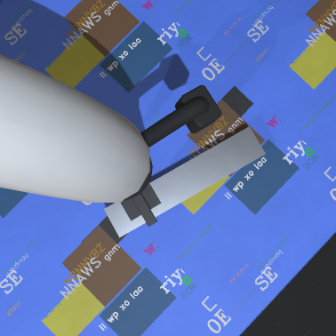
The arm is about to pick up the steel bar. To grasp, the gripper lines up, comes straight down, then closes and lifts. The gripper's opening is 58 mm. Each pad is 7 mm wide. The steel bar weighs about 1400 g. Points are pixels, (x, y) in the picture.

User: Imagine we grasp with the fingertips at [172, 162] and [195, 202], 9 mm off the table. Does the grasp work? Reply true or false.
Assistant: true
